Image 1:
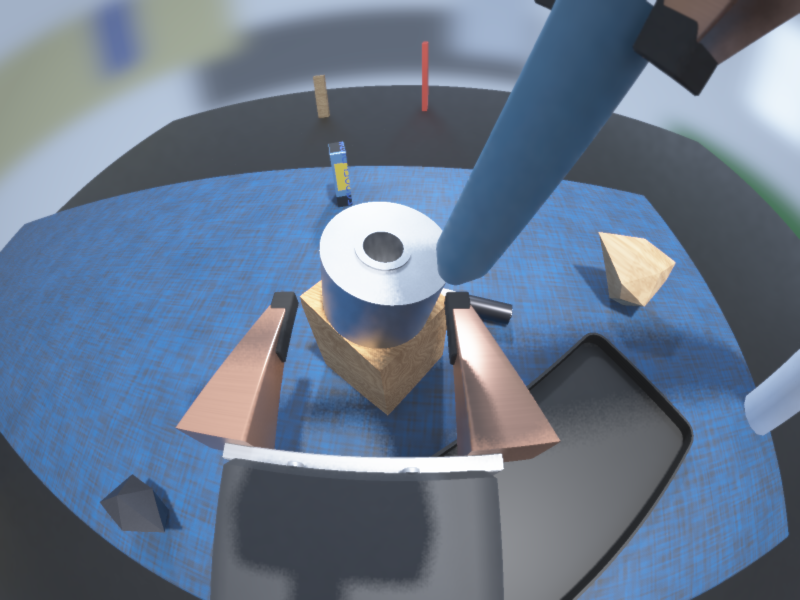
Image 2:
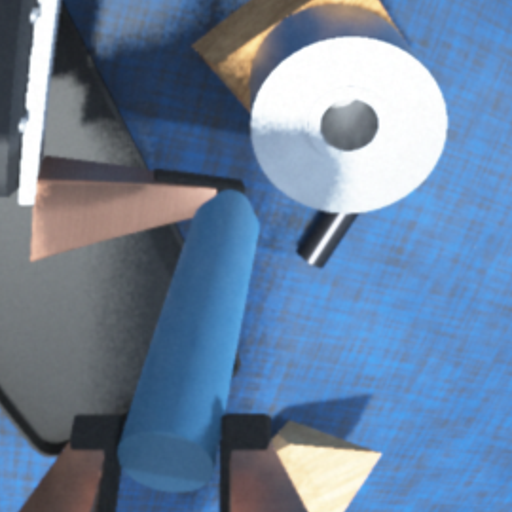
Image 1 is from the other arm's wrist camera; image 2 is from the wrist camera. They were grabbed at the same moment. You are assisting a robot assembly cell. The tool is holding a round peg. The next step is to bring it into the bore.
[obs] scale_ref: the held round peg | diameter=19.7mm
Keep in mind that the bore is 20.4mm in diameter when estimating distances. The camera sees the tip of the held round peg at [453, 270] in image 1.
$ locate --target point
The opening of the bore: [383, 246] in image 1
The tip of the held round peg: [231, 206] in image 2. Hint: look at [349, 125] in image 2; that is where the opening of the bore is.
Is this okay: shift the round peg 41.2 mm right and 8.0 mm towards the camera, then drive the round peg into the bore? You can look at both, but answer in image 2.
No. Swing the round peg's tail end 7° right, pivoting on its leading end. Then make that move, and slide it straight in.
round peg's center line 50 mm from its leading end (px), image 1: [517, 170]
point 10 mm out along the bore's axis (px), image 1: [386, 232]
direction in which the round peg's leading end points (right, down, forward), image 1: [-0.19, 0.42, 0.89]
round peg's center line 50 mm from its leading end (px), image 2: [204, 306]
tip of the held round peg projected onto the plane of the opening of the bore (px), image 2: [232, 160]
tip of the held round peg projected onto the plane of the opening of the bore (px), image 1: [431, 313]
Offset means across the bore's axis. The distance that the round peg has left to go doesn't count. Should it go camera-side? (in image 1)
No.
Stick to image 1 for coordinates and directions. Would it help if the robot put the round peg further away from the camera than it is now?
Yes
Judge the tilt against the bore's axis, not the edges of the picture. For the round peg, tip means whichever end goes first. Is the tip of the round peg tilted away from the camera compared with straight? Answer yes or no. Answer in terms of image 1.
yes
